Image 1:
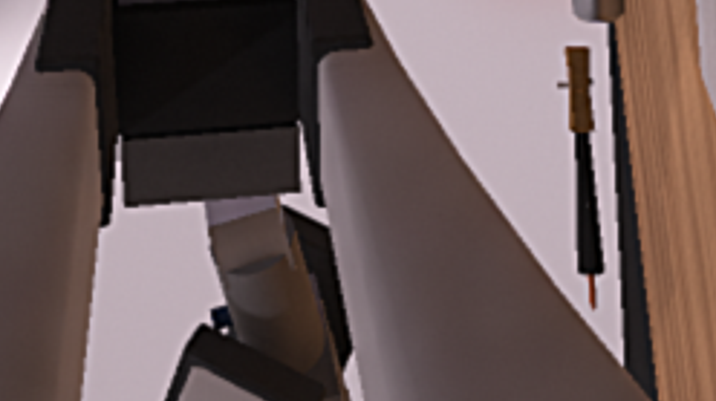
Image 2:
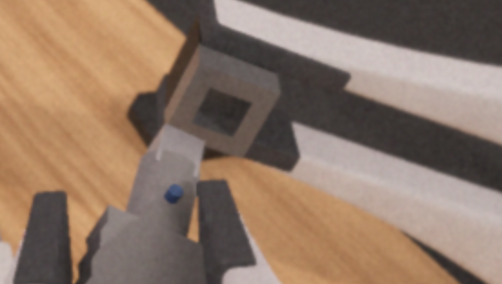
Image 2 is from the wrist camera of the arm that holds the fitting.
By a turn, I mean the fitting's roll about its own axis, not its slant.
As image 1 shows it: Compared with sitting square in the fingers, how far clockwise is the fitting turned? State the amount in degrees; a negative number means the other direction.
-25.2
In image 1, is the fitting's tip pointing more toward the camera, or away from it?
toward
